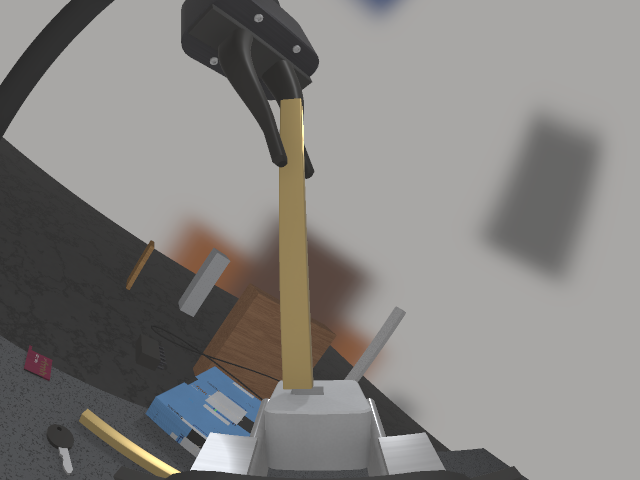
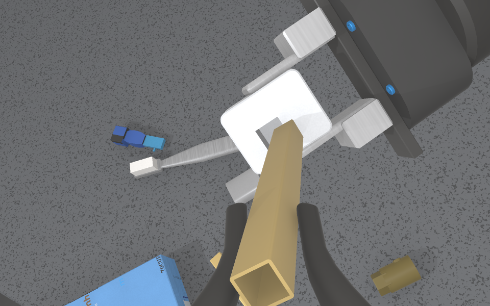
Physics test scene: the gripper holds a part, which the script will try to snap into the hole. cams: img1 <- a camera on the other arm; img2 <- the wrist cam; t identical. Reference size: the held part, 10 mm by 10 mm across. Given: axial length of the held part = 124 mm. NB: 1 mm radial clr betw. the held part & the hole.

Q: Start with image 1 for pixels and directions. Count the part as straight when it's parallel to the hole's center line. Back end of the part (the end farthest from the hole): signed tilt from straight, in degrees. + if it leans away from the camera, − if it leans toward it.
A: 7.3°

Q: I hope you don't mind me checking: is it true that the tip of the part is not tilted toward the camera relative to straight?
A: No

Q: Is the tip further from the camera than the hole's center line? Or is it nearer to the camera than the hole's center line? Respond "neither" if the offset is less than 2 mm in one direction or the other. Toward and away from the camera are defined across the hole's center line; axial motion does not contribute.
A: nearer

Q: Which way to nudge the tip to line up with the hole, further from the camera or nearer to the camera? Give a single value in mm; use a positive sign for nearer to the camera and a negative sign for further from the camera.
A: -5.9

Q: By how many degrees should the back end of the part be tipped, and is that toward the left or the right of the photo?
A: 2.4°, toward the right.

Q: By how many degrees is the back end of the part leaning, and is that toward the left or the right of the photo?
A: 2.4°, toward the left.

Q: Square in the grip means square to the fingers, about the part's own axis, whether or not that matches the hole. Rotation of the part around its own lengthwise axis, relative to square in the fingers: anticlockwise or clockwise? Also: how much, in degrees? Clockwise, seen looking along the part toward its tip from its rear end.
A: anticlockwise, 32.2°

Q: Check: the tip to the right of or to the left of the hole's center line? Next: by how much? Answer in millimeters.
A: left, 3.1 mm

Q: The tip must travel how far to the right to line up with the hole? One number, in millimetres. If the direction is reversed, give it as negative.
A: 3.1

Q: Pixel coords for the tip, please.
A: (298, 387)

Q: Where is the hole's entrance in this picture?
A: (307, 390)

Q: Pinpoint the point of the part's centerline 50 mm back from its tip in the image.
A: (293, 252)

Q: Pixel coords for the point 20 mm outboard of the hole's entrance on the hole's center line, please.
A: (307, 339)

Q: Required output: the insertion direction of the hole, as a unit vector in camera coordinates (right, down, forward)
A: [0.00, 0.98, -0.22]

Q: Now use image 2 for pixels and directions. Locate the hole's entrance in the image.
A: (273, 134)

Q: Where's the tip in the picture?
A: (288, 133)

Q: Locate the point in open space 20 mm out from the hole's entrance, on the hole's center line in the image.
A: (273, 142)

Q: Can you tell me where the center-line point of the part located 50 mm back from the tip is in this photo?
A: (282, 170)

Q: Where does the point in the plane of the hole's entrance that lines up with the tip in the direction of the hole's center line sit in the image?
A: (288, 132)

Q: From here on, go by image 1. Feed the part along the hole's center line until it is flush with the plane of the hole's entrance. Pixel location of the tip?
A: (298, 394)
